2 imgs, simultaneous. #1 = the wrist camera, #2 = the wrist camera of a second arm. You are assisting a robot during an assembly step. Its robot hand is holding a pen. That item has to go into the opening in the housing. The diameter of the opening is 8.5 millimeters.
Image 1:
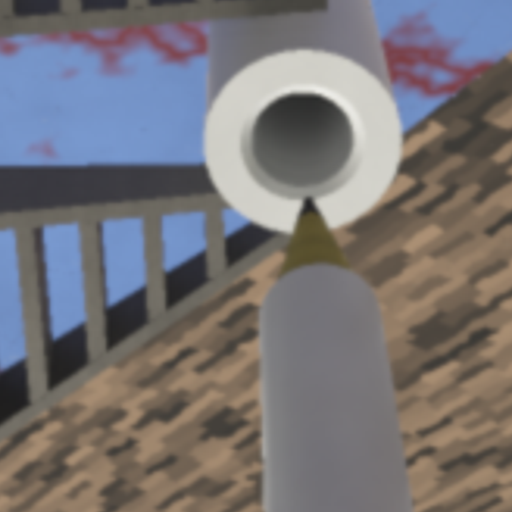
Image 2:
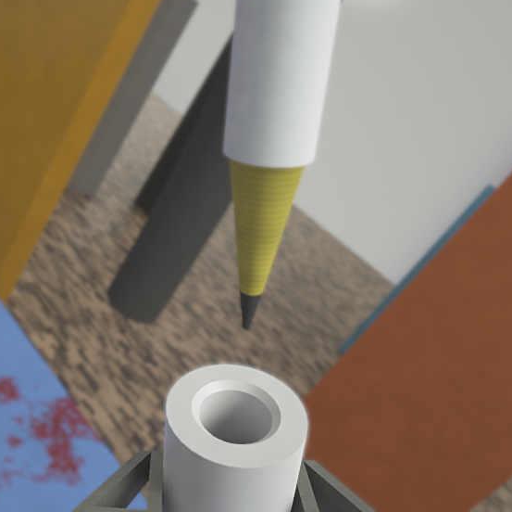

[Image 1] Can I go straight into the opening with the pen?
Yes. It's lined up and straight, so slide it straight in.
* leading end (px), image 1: (308, 201)
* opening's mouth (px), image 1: (302, 143)
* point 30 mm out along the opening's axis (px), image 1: (319, 317)
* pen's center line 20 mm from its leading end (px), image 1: (320, 328)
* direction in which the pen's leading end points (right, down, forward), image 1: [0.02, -0.40, 0.92]
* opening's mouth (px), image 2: (235, 409)
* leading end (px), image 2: (246, 327)
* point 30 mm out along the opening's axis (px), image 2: (267, 154)
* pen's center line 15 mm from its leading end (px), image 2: (263, 192)
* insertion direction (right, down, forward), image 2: [-0.03, 0.90, 0.44]
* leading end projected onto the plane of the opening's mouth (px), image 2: (235, 409)
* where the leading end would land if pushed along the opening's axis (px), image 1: (302, 143)
